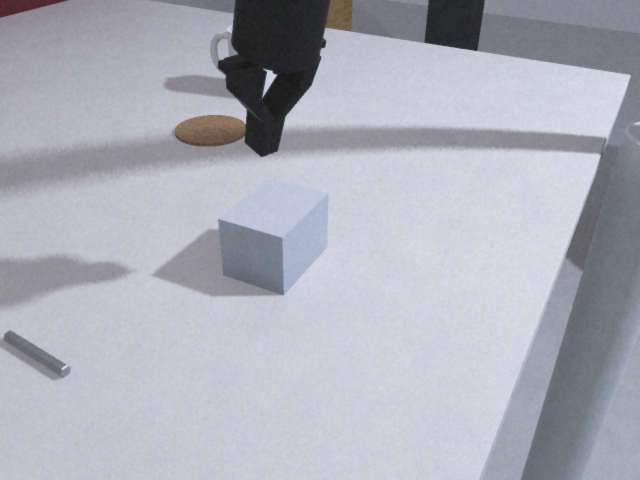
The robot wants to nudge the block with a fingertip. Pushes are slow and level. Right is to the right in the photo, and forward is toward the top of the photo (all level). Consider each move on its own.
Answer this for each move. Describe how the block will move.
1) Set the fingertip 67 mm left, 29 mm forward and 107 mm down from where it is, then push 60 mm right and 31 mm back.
It slides, and turns counterclockwise by about 20° (seen from above).
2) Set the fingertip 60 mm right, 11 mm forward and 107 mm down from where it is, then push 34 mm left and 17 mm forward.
It slides, and turns counterclockwise by about 15° (seen from above).
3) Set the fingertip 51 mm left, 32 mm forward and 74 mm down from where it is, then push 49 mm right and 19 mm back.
It slides, and turns counterclockwise by about 10° (seen from above).
